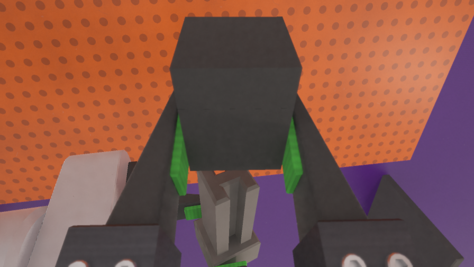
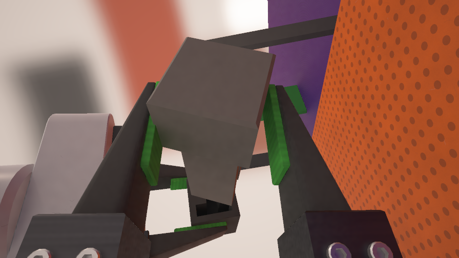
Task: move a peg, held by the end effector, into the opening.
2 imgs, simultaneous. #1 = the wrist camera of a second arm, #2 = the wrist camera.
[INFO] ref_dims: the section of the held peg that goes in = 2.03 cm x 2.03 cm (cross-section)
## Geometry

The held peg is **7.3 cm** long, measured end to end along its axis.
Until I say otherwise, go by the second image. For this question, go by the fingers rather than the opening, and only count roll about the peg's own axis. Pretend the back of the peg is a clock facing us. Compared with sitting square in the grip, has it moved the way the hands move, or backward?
It has moved the way the hands move, 16.4°.
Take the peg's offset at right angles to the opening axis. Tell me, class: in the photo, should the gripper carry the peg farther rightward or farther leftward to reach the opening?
It should carry it farther leftward.
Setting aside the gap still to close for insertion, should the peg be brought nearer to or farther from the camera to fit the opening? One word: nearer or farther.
farther
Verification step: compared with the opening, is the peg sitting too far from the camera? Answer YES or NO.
NO
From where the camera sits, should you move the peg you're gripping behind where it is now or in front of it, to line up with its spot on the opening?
Behind
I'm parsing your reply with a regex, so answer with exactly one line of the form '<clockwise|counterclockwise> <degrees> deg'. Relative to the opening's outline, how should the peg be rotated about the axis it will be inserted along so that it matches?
counterclockwise 26.0 deg
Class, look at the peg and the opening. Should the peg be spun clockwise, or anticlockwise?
anticlockwise
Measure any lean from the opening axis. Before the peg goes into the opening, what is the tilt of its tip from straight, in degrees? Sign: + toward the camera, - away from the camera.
-2.0°
